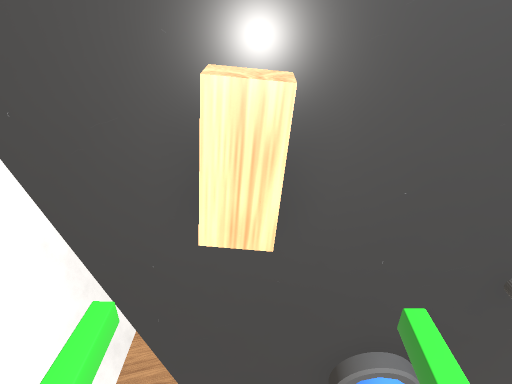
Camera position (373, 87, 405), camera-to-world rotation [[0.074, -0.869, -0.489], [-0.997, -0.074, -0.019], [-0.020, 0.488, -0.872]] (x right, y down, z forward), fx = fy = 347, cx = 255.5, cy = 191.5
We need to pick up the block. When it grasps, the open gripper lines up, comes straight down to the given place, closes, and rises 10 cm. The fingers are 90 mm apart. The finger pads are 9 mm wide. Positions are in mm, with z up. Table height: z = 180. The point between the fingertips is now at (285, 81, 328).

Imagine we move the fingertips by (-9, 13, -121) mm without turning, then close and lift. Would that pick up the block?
Yes

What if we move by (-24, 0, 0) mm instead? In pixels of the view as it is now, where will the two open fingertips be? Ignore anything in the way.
(125, 359) and (381, 365)

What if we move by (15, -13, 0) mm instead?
(154, 280) and (456, 286)

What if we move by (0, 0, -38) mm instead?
(151, 239) and (368, 243)
